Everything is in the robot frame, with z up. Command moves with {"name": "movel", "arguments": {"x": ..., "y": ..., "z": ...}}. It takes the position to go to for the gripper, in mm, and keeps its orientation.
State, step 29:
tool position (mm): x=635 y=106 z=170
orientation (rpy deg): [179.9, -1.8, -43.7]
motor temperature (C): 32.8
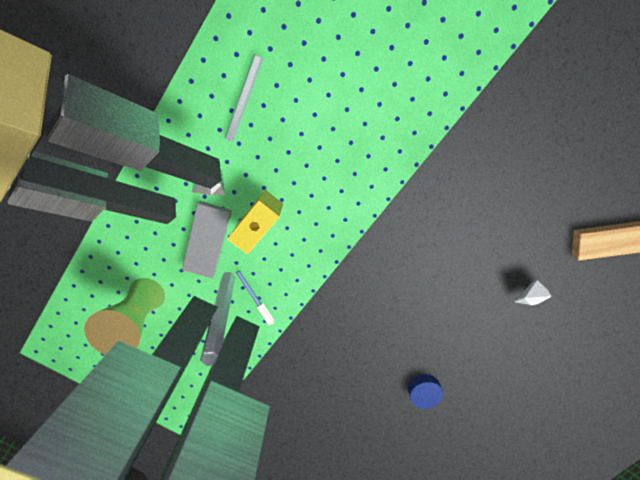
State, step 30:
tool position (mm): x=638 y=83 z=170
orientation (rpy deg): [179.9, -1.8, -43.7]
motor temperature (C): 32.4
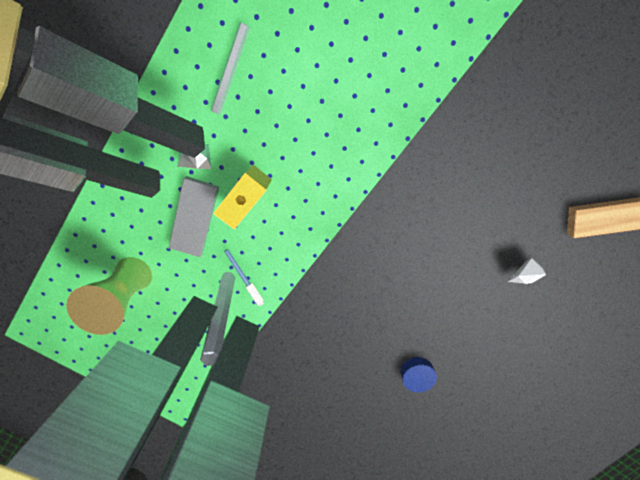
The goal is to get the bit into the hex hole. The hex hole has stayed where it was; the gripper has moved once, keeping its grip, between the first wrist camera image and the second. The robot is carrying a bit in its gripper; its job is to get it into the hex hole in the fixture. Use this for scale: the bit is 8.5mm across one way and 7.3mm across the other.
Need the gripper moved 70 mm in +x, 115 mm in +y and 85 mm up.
{"name": "movel", "arguments": {"x": 708, "y": 198, "z": 255}}
